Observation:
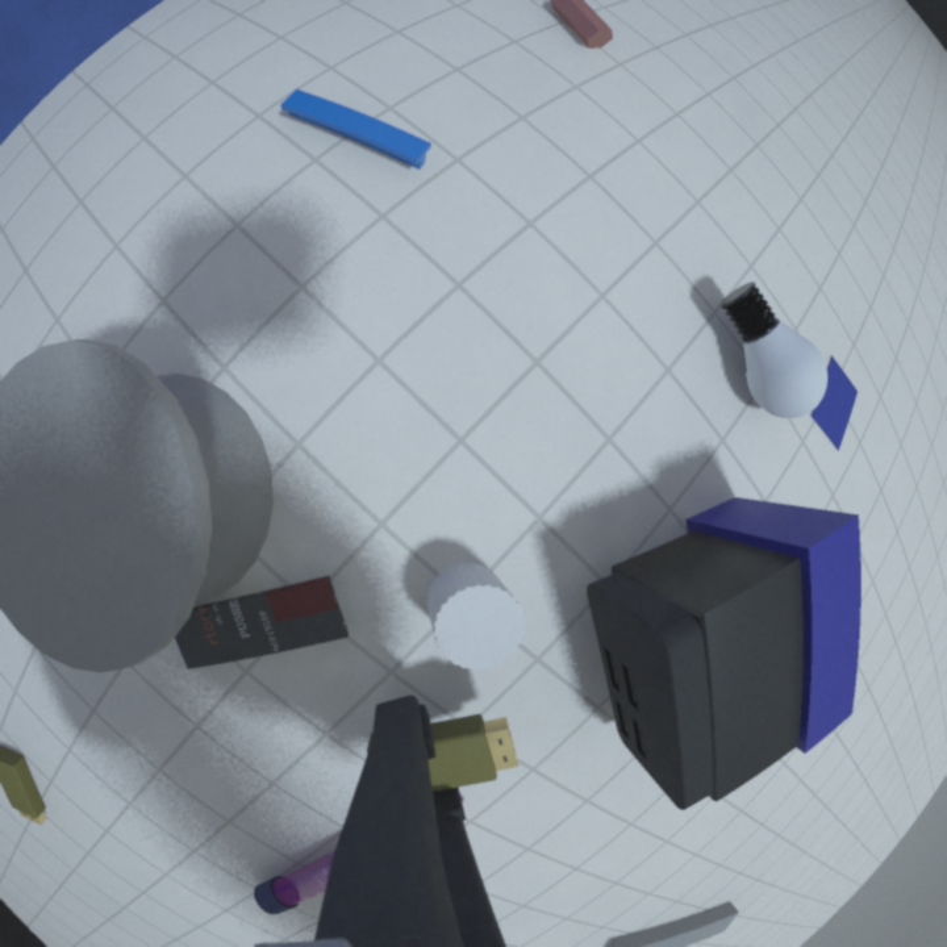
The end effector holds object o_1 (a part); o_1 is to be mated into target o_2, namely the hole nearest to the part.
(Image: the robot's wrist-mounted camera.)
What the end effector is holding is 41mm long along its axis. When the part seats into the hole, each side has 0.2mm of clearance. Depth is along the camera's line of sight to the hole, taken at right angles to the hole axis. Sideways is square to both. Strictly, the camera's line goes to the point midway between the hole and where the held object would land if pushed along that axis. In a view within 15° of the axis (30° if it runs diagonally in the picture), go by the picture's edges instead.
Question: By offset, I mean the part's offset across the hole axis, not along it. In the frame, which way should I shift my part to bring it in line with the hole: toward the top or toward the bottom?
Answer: top
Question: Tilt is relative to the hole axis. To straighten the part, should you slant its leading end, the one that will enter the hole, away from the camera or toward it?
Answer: away
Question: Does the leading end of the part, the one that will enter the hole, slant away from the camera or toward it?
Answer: toward
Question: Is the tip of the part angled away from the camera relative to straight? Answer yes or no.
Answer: no
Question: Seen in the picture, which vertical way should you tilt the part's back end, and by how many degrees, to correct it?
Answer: Down, 7°
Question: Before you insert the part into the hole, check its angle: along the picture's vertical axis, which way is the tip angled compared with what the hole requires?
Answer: Down
